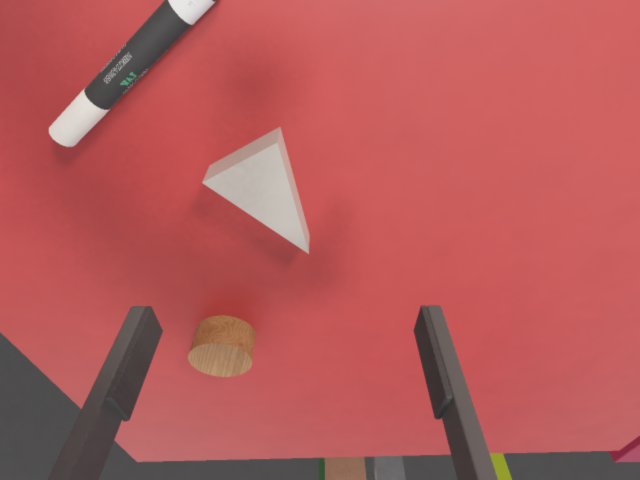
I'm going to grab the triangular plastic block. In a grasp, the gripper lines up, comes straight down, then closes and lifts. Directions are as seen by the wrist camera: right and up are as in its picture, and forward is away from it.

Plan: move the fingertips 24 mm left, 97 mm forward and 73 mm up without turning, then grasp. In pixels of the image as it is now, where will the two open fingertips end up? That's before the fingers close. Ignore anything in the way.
(188, 168) and (336, 169)

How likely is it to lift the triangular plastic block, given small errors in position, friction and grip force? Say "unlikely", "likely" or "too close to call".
unlikely

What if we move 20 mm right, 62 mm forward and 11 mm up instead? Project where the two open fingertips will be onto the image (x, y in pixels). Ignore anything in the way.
(248, 271) and (423, 271)

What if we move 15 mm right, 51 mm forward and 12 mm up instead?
(234, 271) and (419, 271)

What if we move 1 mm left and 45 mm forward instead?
(196, 298) and (389, 297)

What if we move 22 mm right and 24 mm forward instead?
(235, 305) and (452, 305)
